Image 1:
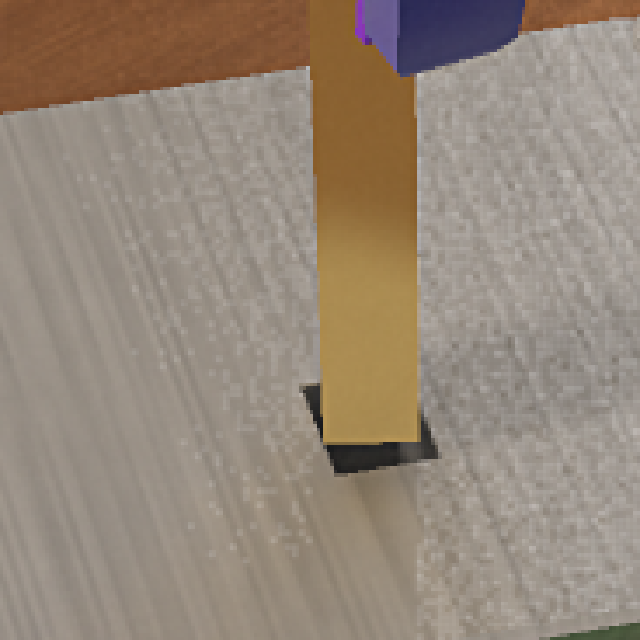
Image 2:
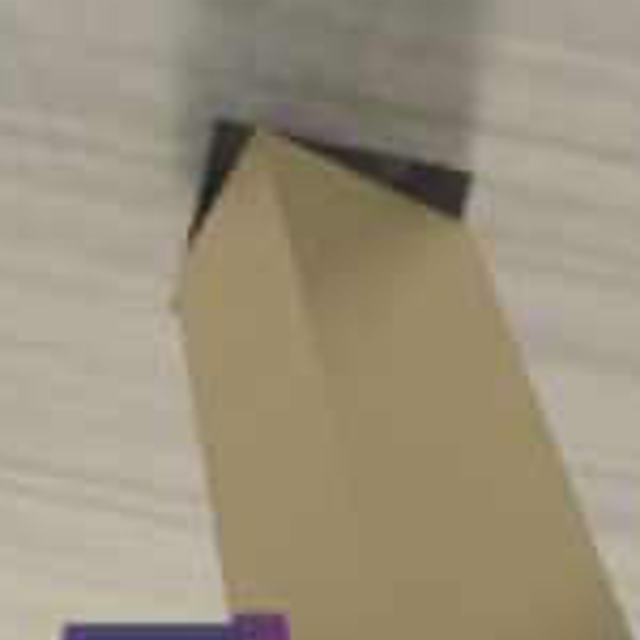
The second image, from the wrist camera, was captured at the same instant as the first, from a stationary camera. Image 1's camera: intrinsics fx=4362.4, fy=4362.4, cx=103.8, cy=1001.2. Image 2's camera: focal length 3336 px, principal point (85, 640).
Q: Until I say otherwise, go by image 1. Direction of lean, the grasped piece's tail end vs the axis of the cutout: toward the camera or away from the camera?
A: toward

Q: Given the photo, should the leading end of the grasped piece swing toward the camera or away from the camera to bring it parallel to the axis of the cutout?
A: toward

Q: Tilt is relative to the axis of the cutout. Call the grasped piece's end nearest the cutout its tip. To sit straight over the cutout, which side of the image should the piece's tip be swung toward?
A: Left

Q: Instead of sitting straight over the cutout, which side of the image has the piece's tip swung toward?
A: Right

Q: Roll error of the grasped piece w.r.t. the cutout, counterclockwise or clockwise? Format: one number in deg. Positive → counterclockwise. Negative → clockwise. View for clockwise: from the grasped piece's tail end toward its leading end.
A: -15.5

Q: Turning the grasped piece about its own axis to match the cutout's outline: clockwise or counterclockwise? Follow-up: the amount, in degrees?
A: counterclockwise, 15.5°
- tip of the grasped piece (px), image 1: (371, 395)
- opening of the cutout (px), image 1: (370, 421)
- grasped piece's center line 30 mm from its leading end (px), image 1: (365, 124)
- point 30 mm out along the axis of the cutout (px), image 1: (381, 126)
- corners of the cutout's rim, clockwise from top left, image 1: (301, 385), (402, 369), (439, 456), (337, 474)
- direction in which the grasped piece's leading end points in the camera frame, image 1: [0.07, 0.59, 0.81]
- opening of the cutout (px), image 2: (322, 241)
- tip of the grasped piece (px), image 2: (321, 255)
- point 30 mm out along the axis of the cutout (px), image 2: (351, 475)
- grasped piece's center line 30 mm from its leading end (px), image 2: (407, 563)
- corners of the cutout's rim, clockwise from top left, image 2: (217, 120), (472, 173), (424, 359), (175, 308)
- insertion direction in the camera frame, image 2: [0.03, -0.39, 0.92]
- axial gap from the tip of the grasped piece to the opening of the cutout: 0.26 cm
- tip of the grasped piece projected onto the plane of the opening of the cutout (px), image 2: (319, 238)
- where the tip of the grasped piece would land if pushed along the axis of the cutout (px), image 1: (370, 419)
